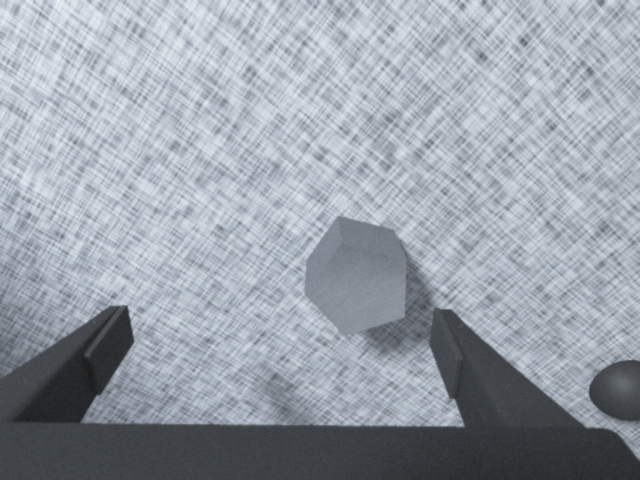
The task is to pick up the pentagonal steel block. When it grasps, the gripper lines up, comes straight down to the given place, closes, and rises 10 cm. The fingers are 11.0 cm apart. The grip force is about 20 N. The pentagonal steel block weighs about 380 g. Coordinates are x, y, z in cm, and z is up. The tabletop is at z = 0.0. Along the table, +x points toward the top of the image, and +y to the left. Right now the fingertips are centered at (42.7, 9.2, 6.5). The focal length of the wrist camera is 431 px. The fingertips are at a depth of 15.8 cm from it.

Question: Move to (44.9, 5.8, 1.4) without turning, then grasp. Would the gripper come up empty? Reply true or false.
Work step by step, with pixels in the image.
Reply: Open fingertips: (242, 217) and (484, 220)
Their height above the table: 1.4 cm
Way in: clear.
The fingers overlap it by 2.0 cm from their tips.
They meet a corner or a slope.
That's too steep for friction to hold.
Answer: true

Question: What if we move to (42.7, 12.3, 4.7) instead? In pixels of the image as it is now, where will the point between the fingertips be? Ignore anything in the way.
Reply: (207, 299)

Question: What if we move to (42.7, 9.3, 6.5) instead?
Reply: (280, 324)

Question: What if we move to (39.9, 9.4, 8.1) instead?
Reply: (276, 414)
